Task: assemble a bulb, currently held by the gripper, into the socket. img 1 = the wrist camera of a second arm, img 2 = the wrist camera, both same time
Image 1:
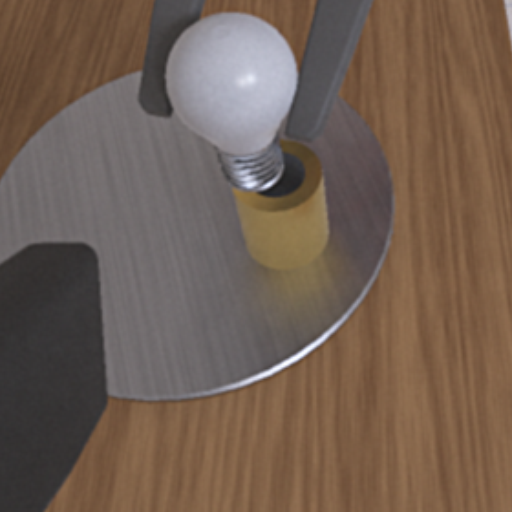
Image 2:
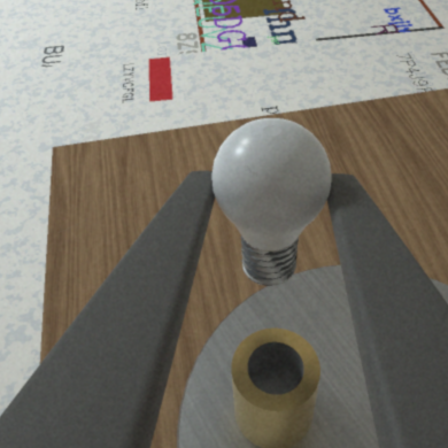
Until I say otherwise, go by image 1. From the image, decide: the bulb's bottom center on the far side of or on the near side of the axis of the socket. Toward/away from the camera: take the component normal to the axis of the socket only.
Near side
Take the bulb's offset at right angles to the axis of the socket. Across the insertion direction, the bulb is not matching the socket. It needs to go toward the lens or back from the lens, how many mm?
Back from the lens, 15.4 mm.
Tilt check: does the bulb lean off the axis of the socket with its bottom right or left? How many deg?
1° right
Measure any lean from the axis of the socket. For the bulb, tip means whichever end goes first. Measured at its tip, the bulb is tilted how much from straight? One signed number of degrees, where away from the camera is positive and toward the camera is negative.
+2°
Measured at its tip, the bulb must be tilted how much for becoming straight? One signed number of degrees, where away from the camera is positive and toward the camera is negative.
-2°
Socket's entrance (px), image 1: [276, 174]
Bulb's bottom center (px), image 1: [253, 168]
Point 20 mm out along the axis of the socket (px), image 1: [267, 122]
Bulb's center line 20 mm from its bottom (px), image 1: [239, 110]
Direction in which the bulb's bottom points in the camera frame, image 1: [0.07, 0.63, 0.77]
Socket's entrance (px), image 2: [275, 367]
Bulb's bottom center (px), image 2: [269, 265]
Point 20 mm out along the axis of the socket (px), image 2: [277, 327]
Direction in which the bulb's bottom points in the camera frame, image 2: [0.03, 0.72, 0.69]
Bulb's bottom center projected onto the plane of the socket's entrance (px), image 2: [268, 313]
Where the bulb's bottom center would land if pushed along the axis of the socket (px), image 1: [265, 227]
